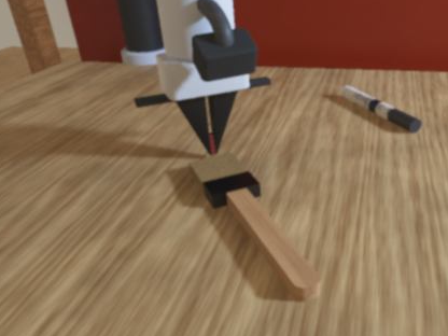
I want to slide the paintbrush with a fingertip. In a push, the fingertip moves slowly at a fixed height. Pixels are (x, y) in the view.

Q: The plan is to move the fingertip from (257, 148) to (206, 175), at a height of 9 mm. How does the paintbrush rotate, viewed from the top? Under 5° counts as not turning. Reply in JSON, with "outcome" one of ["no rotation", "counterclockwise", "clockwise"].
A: {"outcome": "counterclockwise"}
